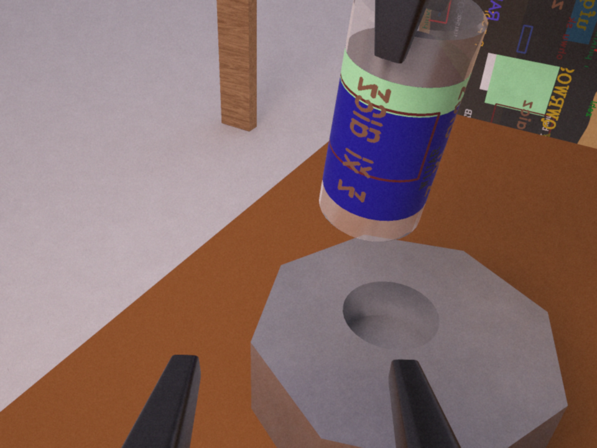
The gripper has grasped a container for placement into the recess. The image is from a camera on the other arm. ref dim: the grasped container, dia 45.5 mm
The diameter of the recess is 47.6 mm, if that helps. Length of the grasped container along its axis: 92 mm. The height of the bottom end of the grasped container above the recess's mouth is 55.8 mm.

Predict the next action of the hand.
Swing the container's upper end 5° left and 7° farther from the camera, pivoting on its lower end. Shift the container 18.0 mm right and 4.7 mm closer to the camera. Then push it straight in.
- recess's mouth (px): (390, 313)
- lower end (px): (368, 208)
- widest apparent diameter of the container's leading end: 93 px
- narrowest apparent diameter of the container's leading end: 60 px
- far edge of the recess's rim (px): (394, 282)
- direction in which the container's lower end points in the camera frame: [-0.10, 0.72, 0.68]
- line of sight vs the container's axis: 50°
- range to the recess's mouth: 27.9 cm
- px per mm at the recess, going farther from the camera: 1.4
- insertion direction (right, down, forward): [-0.04, 0.82, 0.58]
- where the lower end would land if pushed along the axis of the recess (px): (355, 300)
